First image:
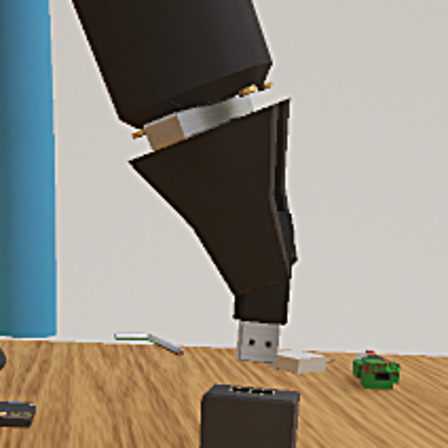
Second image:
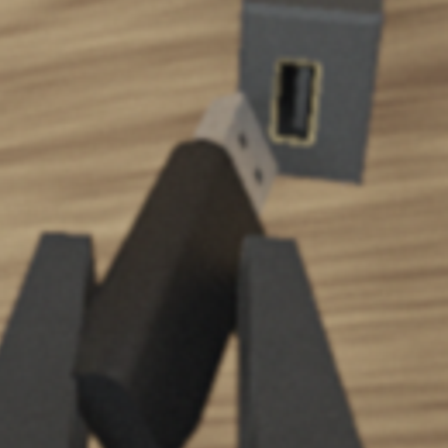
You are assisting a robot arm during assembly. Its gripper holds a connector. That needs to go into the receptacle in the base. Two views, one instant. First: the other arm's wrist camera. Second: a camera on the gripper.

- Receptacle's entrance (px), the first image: (252, 391)
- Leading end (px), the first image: (256, 362)
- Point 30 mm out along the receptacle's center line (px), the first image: (258, 289)
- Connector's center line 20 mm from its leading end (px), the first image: (262, 295)
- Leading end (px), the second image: (245, 134)
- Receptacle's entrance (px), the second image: (294, 102)
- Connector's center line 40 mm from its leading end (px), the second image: (135, 385)
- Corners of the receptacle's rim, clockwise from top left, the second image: (279, 60), (317, 64), (310, 141), (273, 137)
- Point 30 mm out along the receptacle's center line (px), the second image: (276, 266)
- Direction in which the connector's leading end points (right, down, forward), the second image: [0.31, -0.46, 0.83]
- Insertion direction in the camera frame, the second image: [0.17, -0.48, 0.86]
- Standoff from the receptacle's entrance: 8.0 mm
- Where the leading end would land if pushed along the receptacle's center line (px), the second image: (252, 97)
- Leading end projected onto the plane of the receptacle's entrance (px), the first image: (254, 388)

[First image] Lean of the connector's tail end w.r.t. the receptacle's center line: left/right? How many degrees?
Right, 2 degrees

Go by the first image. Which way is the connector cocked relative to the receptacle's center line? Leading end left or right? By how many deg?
Left, 2 degrees

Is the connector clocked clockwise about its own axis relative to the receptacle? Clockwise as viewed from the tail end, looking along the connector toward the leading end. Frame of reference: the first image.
No

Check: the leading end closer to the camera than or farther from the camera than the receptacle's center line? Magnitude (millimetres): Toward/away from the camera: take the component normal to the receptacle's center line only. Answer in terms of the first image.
Farther, 5.6 mm

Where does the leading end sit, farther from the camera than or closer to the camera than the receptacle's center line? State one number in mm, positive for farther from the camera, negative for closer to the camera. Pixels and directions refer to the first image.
5.6

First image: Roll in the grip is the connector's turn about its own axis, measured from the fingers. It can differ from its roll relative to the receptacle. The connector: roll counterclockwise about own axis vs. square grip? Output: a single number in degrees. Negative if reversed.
26

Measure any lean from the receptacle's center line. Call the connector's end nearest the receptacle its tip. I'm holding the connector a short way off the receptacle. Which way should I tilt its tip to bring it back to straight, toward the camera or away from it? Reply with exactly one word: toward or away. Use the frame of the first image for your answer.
away
